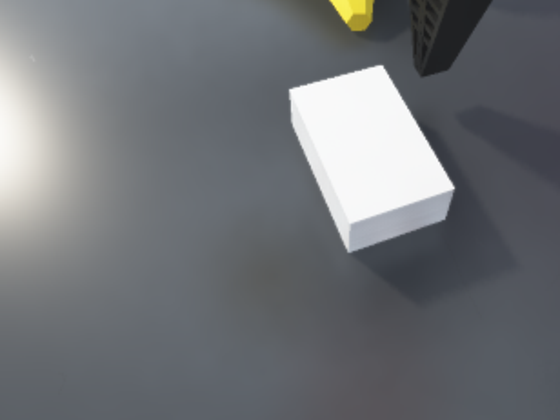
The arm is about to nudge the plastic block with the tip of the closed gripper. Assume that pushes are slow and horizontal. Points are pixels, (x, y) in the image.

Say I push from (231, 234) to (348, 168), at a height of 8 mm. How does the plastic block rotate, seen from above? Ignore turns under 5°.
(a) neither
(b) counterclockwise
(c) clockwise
a
